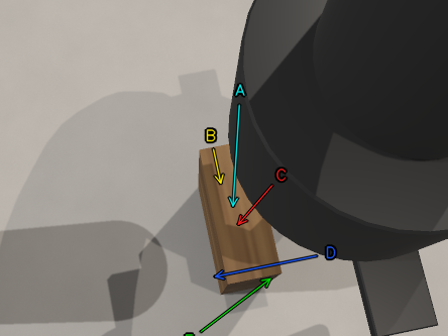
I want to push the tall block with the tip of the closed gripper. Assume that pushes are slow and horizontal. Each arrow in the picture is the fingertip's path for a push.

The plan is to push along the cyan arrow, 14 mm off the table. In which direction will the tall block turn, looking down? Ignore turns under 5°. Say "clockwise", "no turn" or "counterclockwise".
no turn
